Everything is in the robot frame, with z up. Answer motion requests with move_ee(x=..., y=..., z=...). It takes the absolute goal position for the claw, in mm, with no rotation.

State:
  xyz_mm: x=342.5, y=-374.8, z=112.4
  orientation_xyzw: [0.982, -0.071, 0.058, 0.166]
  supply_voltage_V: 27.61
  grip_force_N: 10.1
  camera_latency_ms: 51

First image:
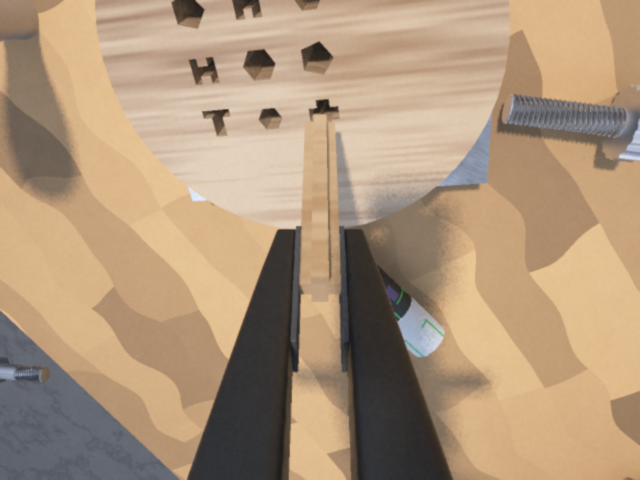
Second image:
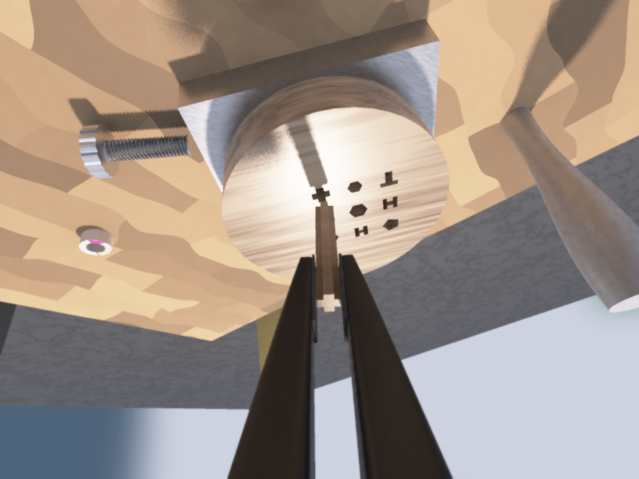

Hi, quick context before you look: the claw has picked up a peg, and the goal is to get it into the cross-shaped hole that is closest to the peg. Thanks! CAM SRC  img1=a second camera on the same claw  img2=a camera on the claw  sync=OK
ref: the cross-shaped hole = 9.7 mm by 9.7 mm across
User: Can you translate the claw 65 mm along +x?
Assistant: move_ee(x=407.5, y=-374.8, z=112.4)
